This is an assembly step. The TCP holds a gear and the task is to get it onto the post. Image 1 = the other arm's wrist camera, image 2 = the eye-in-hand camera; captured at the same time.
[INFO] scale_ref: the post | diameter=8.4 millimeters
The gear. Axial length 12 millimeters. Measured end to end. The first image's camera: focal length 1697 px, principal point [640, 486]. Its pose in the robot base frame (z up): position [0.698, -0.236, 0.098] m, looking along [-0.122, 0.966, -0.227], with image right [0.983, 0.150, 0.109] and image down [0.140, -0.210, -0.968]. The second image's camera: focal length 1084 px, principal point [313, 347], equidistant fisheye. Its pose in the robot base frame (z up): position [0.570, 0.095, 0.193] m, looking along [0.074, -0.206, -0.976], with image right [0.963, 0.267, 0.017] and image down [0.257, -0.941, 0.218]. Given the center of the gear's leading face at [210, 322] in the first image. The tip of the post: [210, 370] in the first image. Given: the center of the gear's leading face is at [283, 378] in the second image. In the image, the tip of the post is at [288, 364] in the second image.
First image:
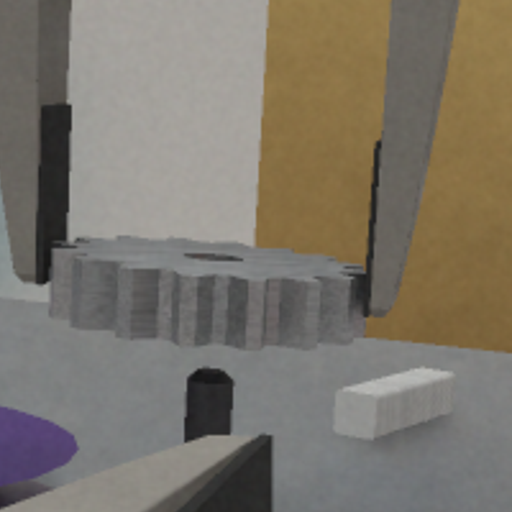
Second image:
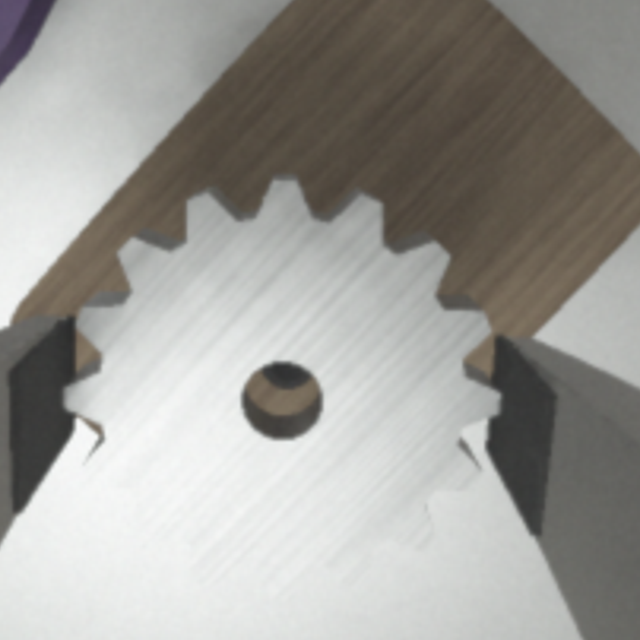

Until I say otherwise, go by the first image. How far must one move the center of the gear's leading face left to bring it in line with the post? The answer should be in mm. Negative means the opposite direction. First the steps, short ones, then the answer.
Leading end at [210, 322], post at [210, 370]
Gap along the axis ≈ 8.9 mm
Pushed straight on, it lands at [207, 369]
Its miss has a component of 3.4 px left
Scale that way ≈ 5.59 px/mm
Offset = 3.4 / 5.59 = 0.6 mm
Answer: -0.6
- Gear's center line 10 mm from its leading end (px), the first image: [212, 268]
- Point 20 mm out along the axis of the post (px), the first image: [216, 262]
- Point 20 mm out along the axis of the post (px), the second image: [287, 401]
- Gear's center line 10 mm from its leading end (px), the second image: [282, 397]
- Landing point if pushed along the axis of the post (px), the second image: [283, 363]
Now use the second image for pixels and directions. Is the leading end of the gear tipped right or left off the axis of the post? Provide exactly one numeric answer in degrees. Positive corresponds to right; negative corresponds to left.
0
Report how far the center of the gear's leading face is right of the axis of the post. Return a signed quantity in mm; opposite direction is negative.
-0.6
